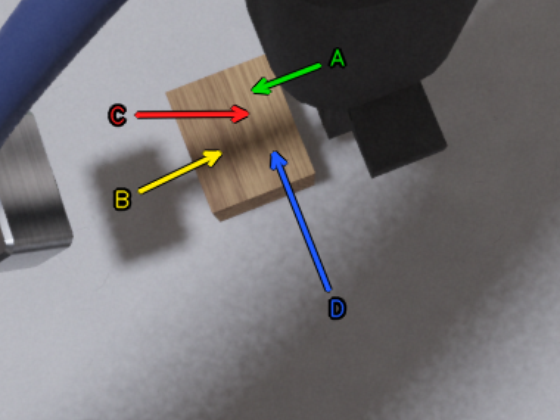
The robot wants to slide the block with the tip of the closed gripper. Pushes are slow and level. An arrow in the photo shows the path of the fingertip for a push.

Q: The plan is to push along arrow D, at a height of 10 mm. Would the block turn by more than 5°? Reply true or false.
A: true
